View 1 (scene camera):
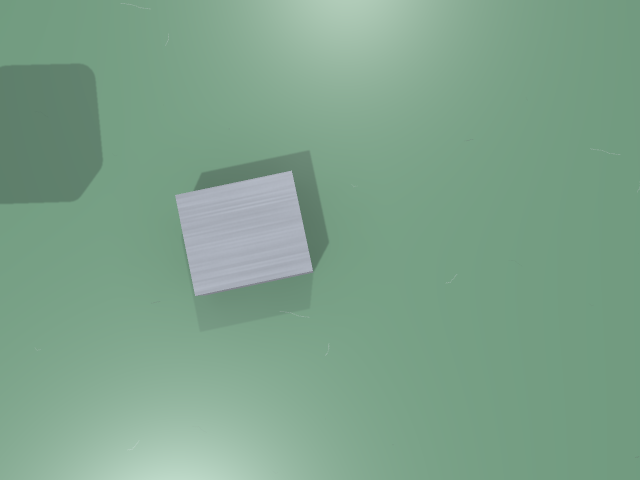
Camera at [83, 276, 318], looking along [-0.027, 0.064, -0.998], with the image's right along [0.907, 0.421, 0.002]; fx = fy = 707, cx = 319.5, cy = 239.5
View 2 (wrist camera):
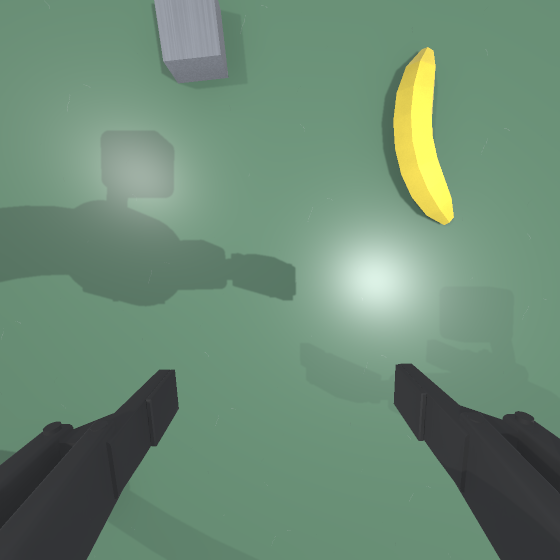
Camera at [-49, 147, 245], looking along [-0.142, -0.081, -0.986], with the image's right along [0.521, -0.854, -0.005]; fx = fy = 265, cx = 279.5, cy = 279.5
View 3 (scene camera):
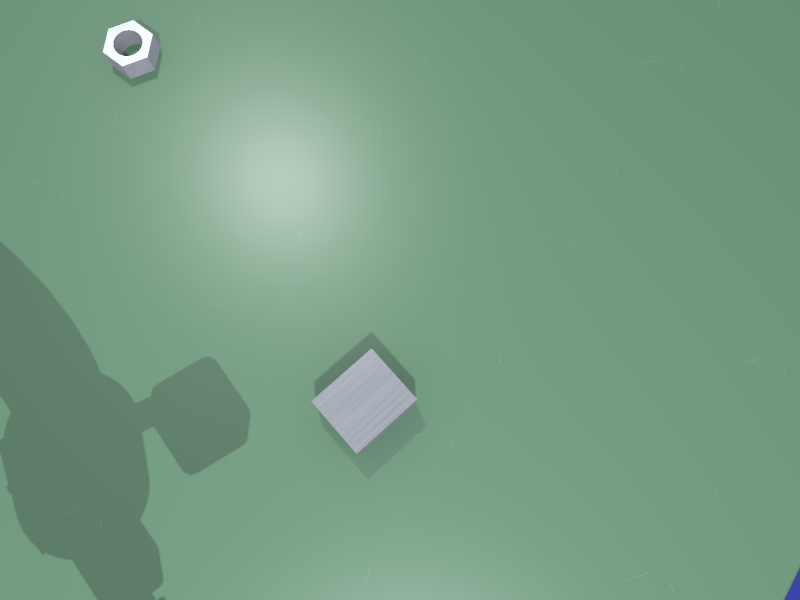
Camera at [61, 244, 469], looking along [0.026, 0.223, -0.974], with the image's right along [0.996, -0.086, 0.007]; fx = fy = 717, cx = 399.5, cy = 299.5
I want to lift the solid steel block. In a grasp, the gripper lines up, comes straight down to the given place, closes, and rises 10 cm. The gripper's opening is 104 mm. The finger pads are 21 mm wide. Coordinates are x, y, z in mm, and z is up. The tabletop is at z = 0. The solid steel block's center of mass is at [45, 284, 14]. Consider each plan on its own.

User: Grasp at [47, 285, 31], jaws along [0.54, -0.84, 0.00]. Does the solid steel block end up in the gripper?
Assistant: No.

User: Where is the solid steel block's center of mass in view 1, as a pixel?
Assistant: [247, 235]

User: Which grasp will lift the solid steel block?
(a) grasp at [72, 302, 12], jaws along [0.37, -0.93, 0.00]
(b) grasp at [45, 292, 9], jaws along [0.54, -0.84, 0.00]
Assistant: (b)

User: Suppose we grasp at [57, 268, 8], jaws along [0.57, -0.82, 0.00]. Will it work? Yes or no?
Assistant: Yes
